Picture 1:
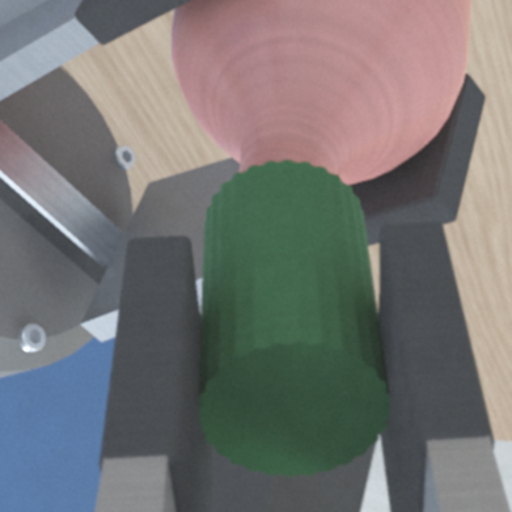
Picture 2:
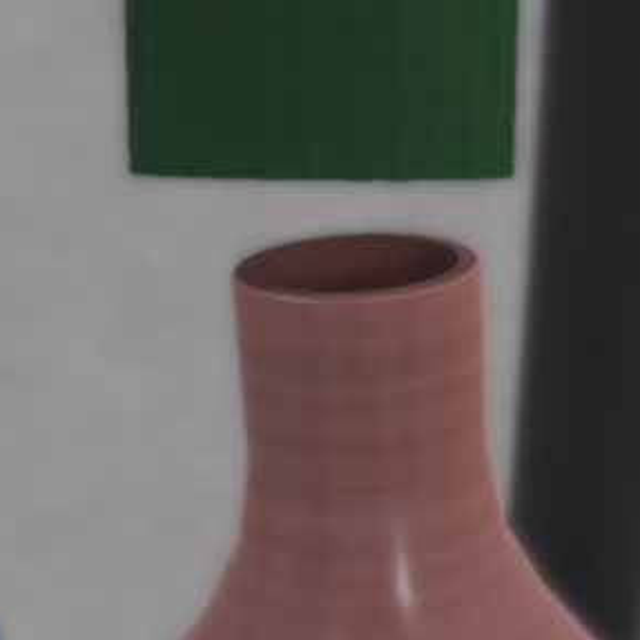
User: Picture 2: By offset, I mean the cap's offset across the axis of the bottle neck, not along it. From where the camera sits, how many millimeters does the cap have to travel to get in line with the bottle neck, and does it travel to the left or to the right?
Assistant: 1.3 mm, to the right
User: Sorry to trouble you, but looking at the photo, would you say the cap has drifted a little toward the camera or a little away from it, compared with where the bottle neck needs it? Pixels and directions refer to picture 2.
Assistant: away
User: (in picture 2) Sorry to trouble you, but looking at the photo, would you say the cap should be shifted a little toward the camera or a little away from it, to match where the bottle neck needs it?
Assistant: toward
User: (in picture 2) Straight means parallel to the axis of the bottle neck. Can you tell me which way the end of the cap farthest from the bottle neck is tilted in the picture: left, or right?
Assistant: Right
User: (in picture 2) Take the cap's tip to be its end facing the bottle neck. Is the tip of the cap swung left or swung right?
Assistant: It's swung left.
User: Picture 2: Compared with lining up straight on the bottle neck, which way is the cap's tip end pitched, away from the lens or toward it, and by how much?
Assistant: Toward the lens, 11°
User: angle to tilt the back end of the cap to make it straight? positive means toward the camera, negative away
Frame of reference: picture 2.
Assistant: +11°
